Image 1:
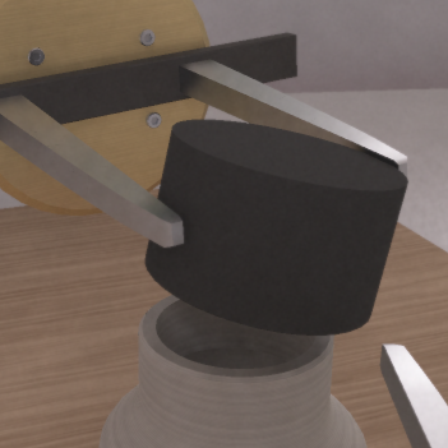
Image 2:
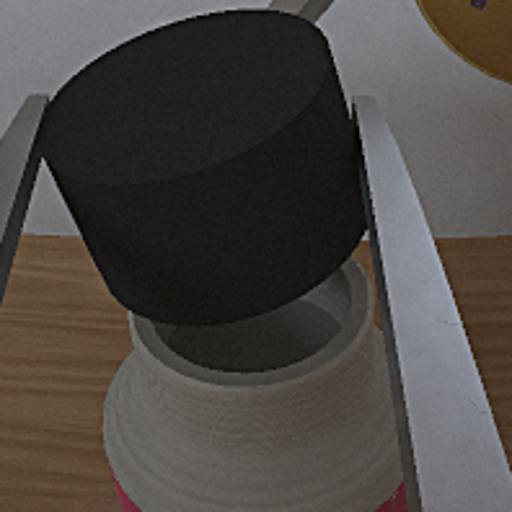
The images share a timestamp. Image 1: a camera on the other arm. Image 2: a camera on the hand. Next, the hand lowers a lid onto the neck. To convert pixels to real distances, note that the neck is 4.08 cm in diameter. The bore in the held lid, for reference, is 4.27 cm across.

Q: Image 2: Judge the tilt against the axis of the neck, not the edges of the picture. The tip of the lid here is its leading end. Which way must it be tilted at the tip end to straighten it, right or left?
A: left

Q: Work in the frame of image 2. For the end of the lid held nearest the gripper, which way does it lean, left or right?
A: left

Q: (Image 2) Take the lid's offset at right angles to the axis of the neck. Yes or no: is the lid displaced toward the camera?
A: No

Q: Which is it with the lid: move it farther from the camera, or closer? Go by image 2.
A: Move it closer to the camera, 5.2 mm.

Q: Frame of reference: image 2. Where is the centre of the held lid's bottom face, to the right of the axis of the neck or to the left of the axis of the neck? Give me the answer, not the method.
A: left

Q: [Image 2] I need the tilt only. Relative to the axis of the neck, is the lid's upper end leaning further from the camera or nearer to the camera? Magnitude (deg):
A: 2° further

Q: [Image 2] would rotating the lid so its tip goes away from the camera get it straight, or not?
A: yes
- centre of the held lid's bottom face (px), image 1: (256, 282)
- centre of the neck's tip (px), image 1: (235, 326)
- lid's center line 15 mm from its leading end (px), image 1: (273, 212)
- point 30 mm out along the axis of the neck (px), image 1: (238, 192)
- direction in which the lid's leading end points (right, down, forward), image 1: [-0.19, 0.95, 0.25]
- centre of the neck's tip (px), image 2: (250, 299)
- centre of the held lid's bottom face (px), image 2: (234, 225)
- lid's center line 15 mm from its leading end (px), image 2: (206, 154)
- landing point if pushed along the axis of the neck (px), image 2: (240, 278)
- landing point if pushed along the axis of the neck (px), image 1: (254, 335)
